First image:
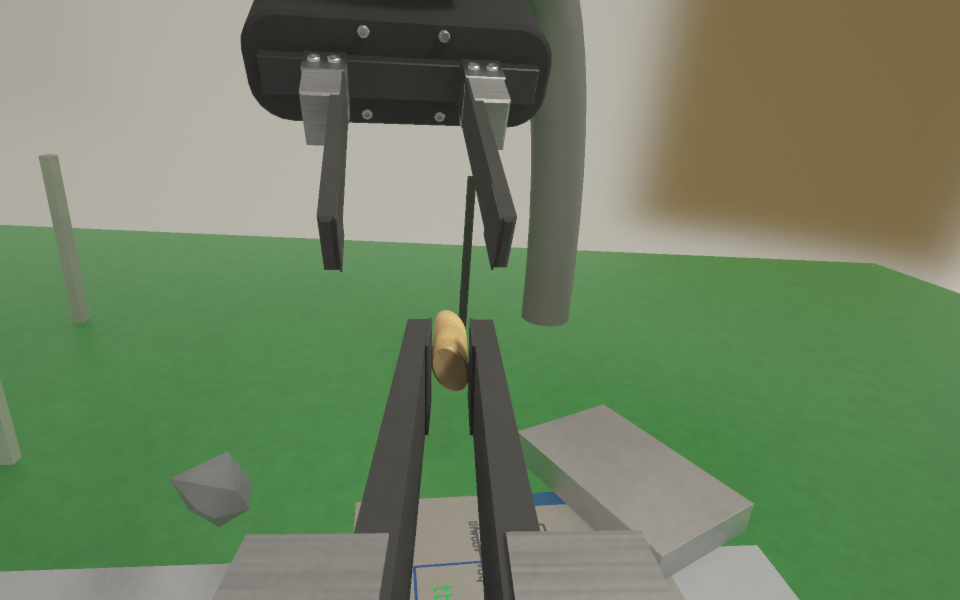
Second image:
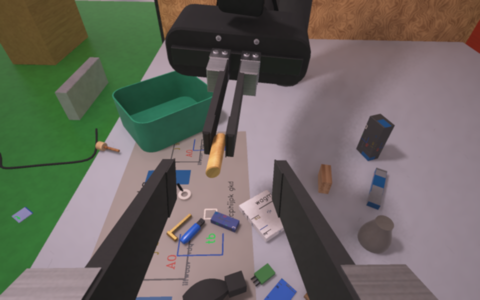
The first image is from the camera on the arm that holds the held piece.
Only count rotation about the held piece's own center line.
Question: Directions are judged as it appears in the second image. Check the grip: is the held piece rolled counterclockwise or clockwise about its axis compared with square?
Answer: clockwise

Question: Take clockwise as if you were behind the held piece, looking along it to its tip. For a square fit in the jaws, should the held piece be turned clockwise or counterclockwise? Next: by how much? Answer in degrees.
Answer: clockwise, 25°
